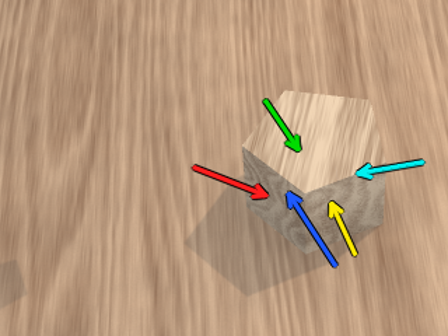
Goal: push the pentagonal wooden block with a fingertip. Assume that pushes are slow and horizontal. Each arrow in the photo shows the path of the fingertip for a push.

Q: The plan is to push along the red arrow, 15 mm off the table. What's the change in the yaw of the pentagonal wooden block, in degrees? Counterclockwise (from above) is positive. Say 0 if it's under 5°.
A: 25
